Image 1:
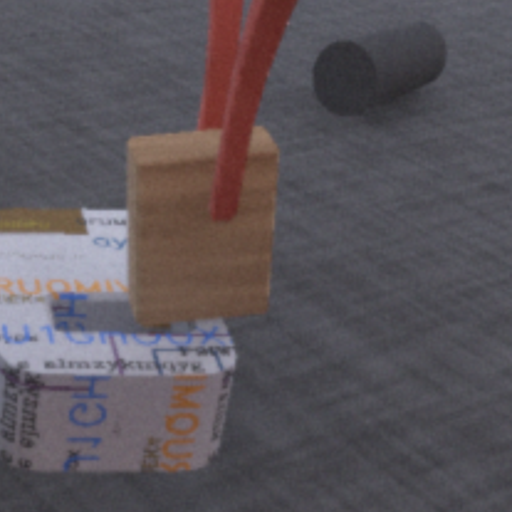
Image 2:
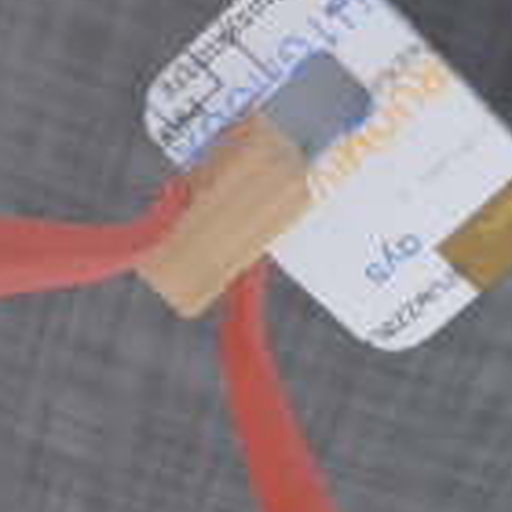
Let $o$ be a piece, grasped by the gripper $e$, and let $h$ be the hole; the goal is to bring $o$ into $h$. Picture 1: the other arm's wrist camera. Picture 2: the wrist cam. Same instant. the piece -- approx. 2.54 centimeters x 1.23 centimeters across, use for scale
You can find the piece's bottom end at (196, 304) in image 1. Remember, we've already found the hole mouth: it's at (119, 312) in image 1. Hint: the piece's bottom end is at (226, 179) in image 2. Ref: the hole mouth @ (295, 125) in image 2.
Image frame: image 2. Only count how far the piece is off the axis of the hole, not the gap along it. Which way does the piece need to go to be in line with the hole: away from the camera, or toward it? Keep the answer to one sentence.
It needs to go toward the camera.
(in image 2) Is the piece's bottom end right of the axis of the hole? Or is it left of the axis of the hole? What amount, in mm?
Left, 9 mm
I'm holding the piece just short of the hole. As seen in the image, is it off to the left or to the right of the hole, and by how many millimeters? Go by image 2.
To the left, 9 mm
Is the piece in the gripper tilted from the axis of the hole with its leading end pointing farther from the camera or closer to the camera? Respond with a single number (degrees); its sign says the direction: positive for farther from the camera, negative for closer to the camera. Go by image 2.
6
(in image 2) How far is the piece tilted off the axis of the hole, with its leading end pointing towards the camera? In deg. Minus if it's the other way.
-6
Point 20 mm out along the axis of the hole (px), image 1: (131, 218)
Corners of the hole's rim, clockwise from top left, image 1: (48, 294), (179, 295), (193, 330), (56, 329)
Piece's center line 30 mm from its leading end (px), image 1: (201, 159)
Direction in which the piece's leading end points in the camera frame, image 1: [0.06, 0.81, 0.58]
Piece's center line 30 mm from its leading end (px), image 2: (221, 227)
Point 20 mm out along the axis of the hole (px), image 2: (289, 159)
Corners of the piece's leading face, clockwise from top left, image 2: (149, 204), (254, 103), (305, 154), (200, 254)
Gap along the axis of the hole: 3 mm
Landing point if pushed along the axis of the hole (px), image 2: (228, 174)
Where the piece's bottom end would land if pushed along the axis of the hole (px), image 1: (194, 317)
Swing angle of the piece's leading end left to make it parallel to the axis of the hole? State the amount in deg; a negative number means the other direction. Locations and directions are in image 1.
7
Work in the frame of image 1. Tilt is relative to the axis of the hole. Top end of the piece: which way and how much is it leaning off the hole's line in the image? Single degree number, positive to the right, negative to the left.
-7°
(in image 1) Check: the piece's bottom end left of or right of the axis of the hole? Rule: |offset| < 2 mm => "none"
Right
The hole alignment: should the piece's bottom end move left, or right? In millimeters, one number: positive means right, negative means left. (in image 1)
-15
